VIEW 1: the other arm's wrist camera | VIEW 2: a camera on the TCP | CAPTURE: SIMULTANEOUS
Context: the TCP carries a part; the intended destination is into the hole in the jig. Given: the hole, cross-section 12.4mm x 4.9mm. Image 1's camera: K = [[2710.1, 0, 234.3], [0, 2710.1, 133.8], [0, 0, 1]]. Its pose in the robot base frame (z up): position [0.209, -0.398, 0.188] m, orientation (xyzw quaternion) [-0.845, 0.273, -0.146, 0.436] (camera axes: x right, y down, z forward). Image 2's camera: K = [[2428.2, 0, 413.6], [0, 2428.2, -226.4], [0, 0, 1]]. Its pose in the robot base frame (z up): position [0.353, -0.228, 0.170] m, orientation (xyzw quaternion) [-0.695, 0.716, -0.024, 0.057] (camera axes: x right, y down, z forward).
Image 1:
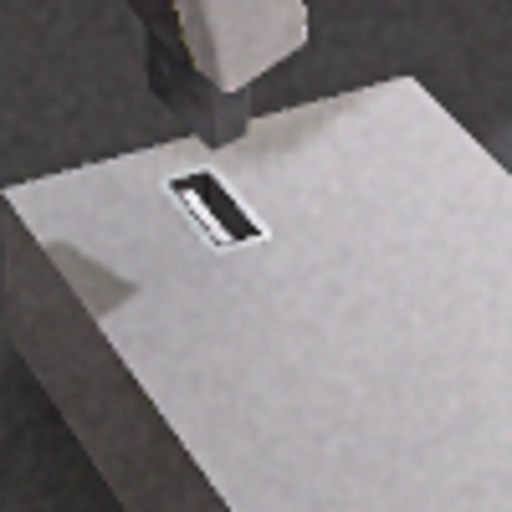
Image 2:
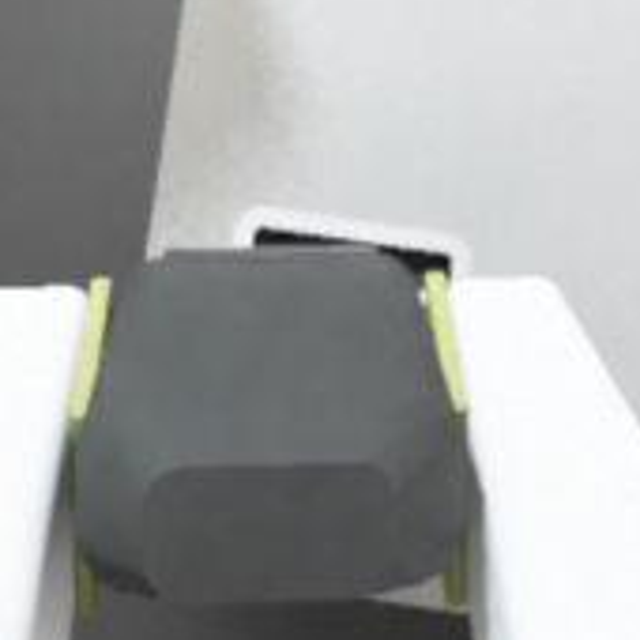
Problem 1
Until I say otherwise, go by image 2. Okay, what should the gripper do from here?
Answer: Tilt the part's back end 6° to the left and 6° toward the top of the picture, pivoting on its tip. Twist it 8° clockwise, as seen from its back end. Move the part 4 mm to the right and 1 mm toward the bottom of the picture. Then slide it straight in.
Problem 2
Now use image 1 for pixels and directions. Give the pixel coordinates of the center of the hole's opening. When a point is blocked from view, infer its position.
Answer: [213, 208]
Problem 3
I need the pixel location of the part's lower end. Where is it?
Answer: [197, 111]
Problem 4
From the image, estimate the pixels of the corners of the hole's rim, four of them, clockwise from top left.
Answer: [166, 182], [208, 170], [262, 234], [219, 247]
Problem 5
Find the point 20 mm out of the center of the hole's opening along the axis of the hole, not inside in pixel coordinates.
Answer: [214, 46]
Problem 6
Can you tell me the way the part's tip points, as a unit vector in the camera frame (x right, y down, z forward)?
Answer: [0.02, 0.72, 0.69]
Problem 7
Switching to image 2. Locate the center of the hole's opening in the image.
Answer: [348, 279]
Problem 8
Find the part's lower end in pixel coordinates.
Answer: [269, 285]
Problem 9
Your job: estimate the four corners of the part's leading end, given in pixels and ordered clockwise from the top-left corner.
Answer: [163, 248], [373, 244], [374, 322], [164, 327]
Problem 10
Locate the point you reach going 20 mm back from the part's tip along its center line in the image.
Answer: [269, 368]
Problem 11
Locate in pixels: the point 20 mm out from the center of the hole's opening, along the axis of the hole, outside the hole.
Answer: [319, 314]
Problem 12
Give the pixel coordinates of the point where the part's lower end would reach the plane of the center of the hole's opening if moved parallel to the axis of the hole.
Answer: [286, 270]
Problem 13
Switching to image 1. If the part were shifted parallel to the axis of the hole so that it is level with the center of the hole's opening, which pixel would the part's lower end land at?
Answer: [197, 188]
